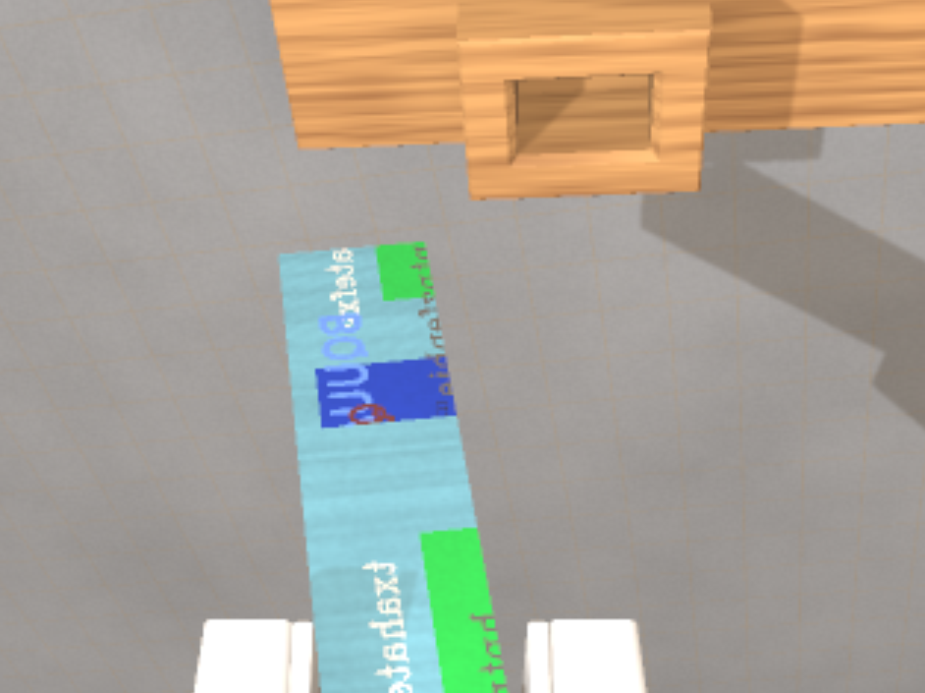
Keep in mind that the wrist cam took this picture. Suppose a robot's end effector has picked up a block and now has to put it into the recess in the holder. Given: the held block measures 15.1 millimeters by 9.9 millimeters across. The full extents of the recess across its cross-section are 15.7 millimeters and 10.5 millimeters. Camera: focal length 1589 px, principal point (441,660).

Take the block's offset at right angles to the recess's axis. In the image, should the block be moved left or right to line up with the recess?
Right

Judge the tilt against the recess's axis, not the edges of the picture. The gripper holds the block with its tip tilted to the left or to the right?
The tip is tilted to the left.

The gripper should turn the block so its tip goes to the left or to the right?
So the tip goes to the right.

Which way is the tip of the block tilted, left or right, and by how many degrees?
Left, 8.9 degrees

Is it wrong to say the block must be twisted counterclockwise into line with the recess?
No

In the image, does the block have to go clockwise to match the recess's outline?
No.

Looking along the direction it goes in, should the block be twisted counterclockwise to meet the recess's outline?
Yes.

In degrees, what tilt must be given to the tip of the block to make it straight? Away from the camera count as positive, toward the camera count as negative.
-5.1°

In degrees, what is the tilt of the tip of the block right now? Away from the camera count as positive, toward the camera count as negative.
+5.1°

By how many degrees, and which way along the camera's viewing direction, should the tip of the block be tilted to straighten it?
5.1° toward the camera

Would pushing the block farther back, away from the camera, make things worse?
No

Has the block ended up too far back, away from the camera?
No
